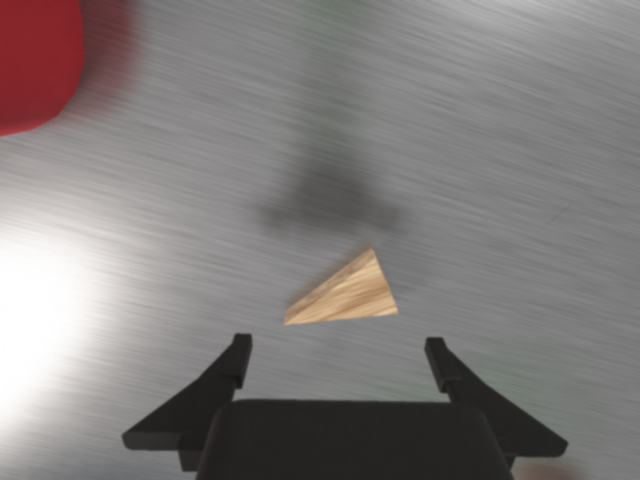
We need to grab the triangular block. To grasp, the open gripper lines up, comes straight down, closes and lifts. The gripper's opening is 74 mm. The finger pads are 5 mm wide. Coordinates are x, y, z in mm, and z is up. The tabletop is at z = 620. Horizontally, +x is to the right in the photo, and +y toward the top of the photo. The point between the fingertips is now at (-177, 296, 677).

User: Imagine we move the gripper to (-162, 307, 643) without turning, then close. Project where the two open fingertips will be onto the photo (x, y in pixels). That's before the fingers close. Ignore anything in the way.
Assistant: (293, 277) and (440, 280)

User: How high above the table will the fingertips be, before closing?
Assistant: 23 mm

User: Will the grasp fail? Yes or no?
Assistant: Yes
